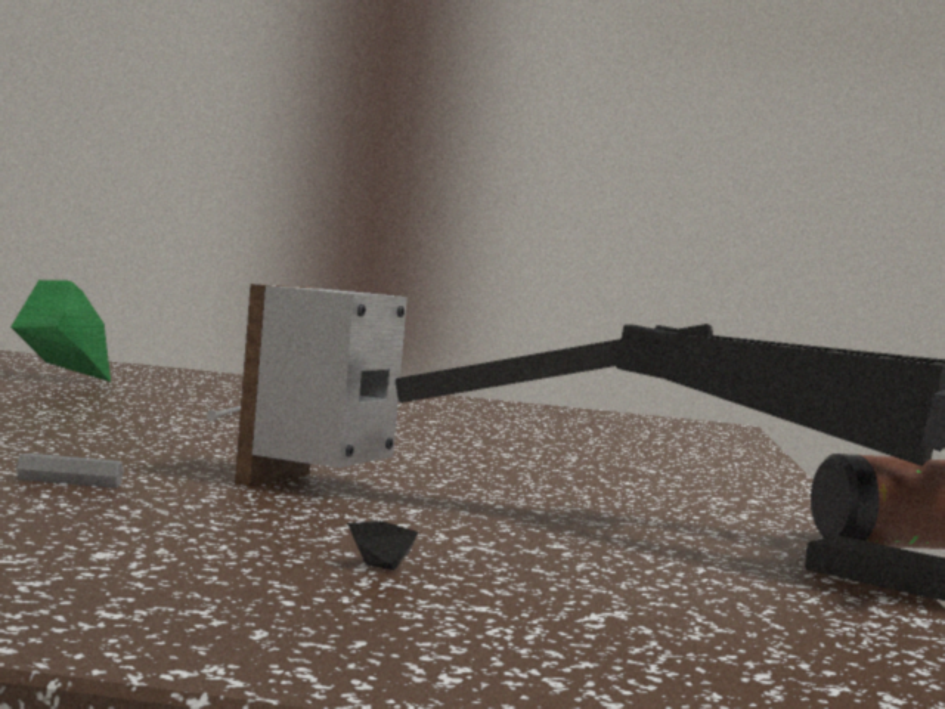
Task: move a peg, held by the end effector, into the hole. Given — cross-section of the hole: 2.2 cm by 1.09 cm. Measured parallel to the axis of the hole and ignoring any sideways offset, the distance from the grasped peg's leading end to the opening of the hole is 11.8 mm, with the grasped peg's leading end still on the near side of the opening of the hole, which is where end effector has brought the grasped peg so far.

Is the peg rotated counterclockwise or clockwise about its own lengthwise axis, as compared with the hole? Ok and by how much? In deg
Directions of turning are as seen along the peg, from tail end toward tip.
0 degrees
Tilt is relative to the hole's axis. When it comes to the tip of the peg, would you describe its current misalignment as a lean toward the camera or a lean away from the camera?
Toward
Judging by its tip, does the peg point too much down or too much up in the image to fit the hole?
down
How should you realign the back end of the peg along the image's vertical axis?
Tilt it down
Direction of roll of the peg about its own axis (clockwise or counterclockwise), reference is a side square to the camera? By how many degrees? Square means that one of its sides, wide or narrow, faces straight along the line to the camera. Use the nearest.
0 degrees
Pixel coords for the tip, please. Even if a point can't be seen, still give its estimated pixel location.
[403, 389]
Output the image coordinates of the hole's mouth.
[374, 385]
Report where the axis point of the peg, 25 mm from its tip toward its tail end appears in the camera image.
[471, 378]
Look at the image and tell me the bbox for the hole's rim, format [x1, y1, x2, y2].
[359, 369, 389, 402]
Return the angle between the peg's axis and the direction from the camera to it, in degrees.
74 degrees
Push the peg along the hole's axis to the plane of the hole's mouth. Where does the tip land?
[373, 386]
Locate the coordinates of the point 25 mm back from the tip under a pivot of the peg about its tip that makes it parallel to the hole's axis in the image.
[468, 398]
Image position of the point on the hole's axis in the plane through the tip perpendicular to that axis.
[404, 389]
